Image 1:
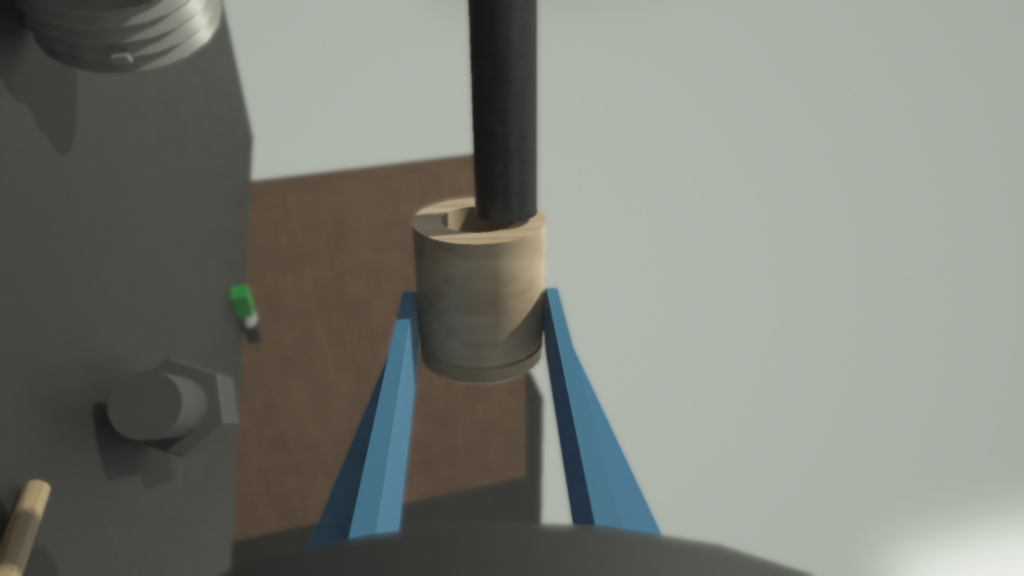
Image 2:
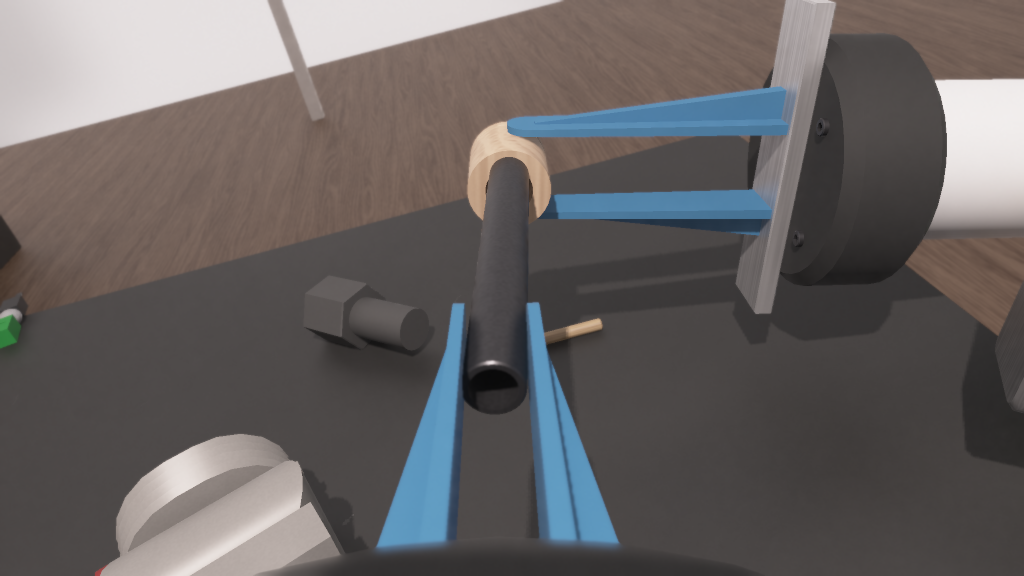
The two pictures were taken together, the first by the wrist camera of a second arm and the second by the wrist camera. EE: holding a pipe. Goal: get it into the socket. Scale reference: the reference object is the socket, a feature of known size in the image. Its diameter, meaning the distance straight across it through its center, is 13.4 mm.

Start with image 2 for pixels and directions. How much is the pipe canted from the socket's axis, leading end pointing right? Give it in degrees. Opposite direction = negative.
2.5
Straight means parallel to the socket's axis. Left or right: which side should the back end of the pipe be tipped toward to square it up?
Right
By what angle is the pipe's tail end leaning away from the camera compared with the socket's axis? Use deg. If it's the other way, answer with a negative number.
0.4
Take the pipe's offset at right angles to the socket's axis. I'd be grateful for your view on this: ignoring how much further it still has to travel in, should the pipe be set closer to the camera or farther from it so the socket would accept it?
farther
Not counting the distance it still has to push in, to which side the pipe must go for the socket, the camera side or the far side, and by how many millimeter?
To the far side, 4.9 mm.
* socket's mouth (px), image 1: (478, 218)
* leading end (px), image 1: (506, 212)
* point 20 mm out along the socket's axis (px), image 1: (476, 104)
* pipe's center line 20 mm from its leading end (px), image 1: (504, 96)
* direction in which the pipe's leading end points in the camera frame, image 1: [0.01, 0.92, 0.40]
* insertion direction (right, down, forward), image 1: [0.00, 0.90, 0.44]
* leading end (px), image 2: (509, 175)
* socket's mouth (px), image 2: (509, 190)
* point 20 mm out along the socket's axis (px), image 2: (510, 220)
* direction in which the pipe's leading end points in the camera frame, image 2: [0.02, -0.50, 0.86]
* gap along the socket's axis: 1.1 mm
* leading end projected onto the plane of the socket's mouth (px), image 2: (509, 174)
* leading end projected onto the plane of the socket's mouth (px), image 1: (506, 218)
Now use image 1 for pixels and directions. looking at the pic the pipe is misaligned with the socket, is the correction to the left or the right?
to the left
